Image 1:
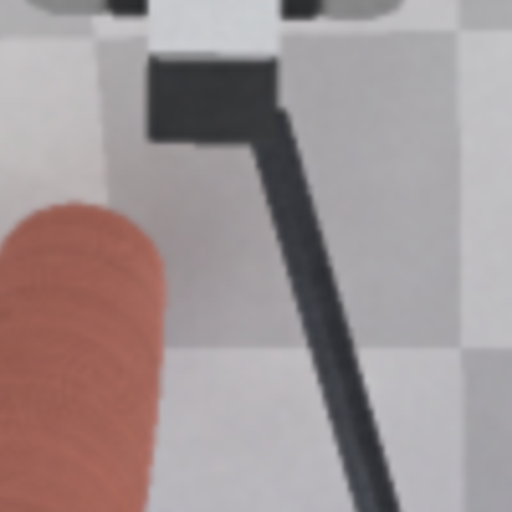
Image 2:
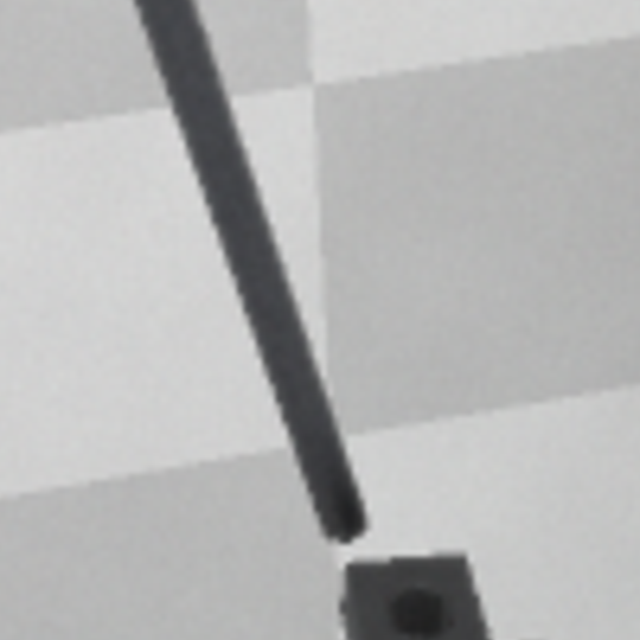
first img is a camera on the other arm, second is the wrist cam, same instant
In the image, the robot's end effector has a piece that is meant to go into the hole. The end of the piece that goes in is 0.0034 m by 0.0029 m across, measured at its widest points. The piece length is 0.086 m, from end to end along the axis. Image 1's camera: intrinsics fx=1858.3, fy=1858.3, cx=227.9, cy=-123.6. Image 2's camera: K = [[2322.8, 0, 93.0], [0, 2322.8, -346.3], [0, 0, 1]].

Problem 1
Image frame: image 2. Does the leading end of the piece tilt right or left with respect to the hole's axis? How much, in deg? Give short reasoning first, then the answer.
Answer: Leading end at (345, 524)
30 mm back along its center line: (234, 203)
If it were straight, that would be at (383, 170)
The difference has a component of 141.6 px left
At about 17.65 px/mm, that's 141.6 / 17.65 = 8.0 mm
Its back end leans asin(8.0 / 30) = 15° that way, so its leading end points right
Answer: right, 15 degrees
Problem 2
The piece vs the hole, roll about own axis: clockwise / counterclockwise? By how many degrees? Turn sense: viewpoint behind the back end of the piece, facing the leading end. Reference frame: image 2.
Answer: Can't tell exactly from this view: probably between 29 degrees clockwise and 4 degrees counterclockwise. A closer look or another angle would help.
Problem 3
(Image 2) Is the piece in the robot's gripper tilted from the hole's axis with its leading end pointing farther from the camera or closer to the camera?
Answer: farther
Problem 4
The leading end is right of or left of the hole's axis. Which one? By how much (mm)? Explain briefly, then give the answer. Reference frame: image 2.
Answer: Leading end at (345, 524), hole at (421, 610)
Gap along the axis ≈ 0.5 mm
Pushed straight in, it lands at (345, 529)
Its miss has a component of 85.3 px left
Scale that way ≈ 16.21 px/mm
Offset = 85.3 / 16.21 = 5.3 mm
Answer: left, 5.3 mm
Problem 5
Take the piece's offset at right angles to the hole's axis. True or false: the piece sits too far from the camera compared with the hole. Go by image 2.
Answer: True
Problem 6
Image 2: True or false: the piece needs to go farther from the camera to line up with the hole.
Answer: False
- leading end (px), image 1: (265, 115)
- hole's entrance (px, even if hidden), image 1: (211, 129)
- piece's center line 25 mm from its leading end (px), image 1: (367, 472)
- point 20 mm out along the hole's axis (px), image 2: (452, 380)
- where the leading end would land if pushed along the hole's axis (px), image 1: (265, 107)
